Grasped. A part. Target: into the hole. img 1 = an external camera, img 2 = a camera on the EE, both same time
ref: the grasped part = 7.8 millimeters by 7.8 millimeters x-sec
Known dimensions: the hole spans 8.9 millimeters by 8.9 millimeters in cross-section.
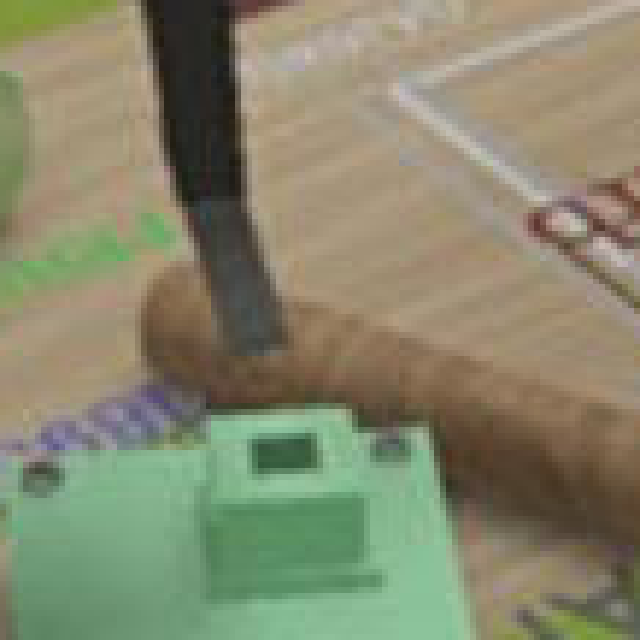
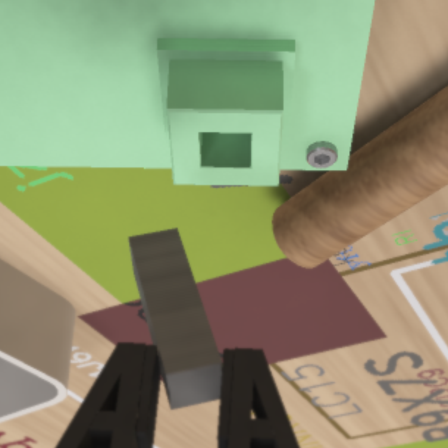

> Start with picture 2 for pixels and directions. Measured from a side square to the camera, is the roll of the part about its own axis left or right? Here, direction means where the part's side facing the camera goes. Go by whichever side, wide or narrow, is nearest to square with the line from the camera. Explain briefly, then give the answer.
Across its leading end, its midline runs from (130, 254) to (178, 245)
Square to the camera, that would run from (131, 257) to (178, 243)
So it's rolled about 7° right
So: right
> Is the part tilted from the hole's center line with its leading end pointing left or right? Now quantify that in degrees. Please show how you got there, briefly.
Leading end at (154, 250)
20 mm back along its center line: (181, 339)
If it were straight, that would be at (147, 361)
The difference has a component of 33.6 px right
At about 6.85 px/mm, that's 33.6 / 6.85 = 4.9 mm
Its rear end leans asin(4.9 / 20) = 14° that way, so its leading end points left
So: left, 14 degrees
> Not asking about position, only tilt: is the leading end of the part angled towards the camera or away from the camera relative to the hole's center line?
away
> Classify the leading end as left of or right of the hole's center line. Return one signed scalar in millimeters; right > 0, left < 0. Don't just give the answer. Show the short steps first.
Leading end at (154, 250), hole at (225, 151)
Gap along the axis ≈ 23.1 mm
Pushed straight in, it lands at (162, 137)
Its miss has a component of 63.8 px left
Scale that way ≈ 5.85 px/mm
Offset = 63.8 / 5.85 = 10.9 mm
So: -10.9
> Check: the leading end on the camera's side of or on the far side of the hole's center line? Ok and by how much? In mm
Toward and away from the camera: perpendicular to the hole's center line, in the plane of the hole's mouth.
camera's side, 2.5 mm
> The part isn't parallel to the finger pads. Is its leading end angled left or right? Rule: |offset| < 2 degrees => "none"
left
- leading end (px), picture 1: (259, 346)
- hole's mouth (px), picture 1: (284, 453)
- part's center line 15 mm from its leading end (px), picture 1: (222, 229)
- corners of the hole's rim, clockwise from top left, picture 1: (247, 436), (314, 431), (321, 470), (254, 475)
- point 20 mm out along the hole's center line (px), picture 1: (277, 318)
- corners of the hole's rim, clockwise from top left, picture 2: (198, 132), (251, 133), (250, 168), (200, 167)
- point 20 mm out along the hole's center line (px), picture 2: (223, 246)
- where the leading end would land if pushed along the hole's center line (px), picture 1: (268, 503)
